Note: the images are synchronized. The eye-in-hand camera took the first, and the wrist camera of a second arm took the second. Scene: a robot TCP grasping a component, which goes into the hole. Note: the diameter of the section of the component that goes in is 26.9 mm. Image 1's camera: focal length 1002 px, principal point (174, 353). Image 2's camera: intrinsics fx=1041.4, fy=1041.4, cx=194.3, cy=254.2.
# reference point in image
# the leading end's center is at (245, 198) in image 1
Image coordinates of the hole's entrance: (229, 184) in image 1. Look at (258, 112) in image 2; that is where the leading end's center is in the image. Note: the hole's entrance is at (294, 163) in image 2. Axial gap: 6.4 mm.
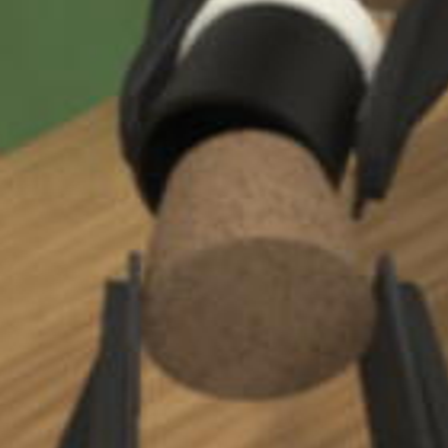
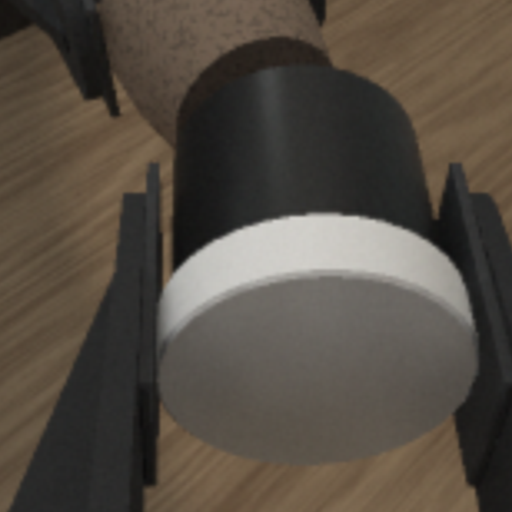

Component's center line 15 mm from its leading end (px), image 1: (252, 274)
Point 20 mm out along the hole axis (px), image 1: (185, 275)
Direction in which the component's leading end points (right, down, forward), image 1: [-0.01, -0.74, 0.67]
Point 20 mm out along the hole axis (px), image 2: (285, 65)
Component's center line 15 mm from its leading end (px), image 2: (217, 48)
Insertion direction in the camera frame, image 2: [0.00, 0.73, -0.68]
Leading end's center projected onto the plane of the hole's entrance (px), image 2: (260, 145)
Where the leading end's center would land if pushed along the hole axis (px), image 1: (258, 171)
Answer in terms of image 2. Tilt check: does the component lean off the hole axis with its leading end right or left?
Right
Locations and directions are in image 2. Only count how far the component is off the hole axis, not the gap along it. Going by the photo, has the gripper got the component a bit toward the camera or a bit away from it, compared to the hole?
A bit toward the camera, 3.5 mm.
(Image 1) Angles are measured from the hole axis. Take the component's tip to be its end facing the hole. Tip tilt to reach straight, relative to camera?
6° toward the camera.
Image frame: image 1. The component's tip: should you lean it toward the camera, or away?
toward
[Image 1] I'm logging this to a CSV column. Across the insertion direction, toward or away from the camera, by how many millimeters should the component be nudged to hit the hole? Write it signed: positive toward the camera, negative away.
-4.4
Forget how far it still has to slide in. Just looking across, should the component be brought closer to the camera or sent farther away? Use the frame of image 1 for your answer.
farther away
